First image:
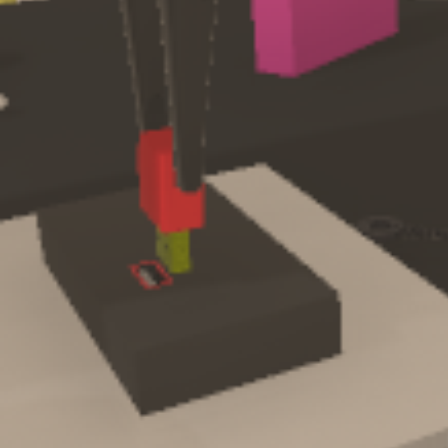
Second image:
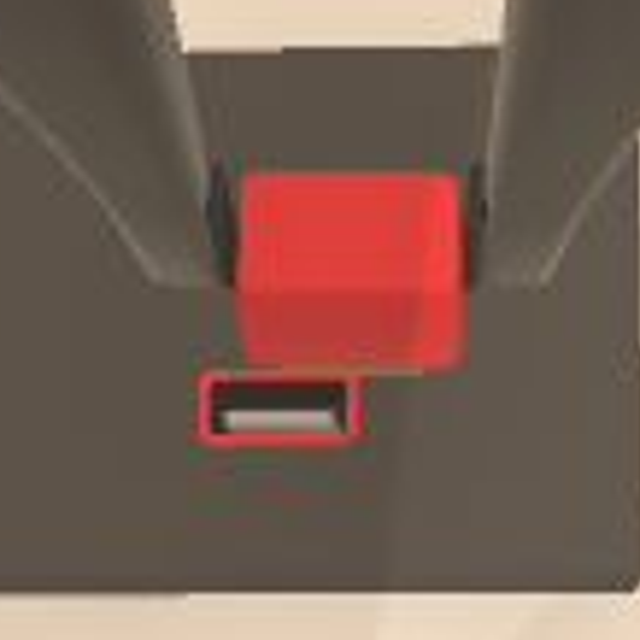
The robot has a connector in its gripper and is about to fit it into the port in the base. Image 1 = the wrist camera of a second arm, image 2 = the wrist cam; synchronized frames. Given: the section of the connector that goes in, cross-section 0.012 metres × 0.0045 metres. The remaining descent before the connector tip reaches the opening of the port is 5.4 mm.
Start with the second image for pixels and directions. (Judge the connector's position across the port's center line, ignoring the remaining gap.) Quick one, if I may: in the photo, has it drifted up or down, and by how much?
Up, 4 mm
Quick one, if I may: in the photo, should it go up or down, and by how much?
Down, 4 mm
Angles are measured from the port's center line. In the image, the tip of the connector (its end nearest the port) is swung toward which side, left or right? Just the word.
left
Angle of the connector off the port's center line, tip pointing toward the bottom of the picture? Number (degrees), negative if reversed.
3
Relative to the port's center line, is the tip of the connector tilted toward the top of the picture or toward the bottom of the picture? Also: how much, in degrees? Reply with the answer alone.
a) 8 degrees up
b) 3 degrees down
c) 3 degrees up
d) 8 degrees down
b
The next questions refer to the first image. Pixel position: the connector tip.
(173, 262)
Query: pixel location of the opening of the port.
(150, 274)
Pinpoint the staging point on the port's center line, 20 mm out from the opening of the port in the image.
(141, 200)
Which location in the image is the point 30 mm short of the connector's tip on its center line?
(168, 146)
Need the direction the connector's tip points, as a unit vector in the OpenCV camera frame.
[-0.03, 0.91, 0.42]
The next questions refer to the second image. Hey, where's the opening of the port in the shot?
(277, 406)
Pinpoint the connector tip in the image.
(355, 351)
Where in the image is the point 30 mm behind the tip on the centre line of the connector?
(348, 237)
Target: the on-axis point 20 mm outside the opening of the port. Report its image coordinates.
(254, 356)
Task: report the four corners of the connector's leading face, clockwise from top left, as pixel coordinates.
(288, 326), (423, 327), (423, 376), (287, 375)
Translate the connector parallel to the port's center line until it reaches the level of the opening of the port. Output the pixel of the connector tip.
(359, 364)
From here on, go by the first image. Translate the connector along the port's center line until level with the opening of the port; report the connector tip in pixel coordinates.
(175, 282)
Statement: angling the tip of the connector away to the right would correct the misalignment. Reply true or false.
true
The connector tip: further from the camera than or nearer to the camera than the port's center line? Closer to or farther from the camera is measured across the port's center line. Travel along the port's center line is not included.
Nearer
